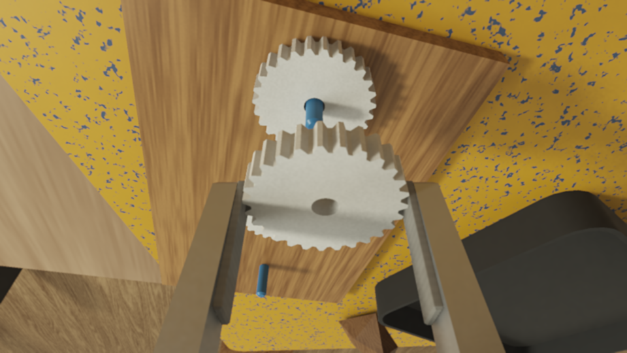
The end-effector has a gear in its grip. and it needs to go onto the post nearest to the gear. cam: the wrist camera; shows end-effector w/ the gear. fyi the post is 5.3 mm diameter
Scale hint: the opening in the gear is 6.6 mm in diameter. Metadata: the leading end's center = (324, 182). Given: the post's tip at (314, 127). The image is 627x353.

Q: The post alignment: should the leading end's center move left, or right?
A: Left
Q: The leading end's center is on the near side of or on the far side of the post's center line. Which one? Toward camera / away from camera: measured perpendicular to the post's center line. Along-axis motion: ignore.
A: Near side
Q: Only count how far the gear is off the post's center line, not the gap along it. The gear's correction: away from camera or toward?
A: Away from the camera.
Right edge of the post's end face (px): (320, 127)
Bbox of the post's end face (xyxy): [308, 122, 320, 131]
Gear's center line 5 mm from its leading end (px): (325, 197)
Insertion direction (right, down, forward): [0.00, -0.73, 0.69]
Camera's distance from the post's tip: 10.4 cm
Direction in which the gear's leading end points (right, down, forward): [0.00, -0.73, 0.69]
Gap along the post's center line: 22.3 mm
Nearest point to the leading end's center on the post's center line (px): (313, 184)
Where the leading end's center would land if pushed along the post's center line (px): (323, 125)
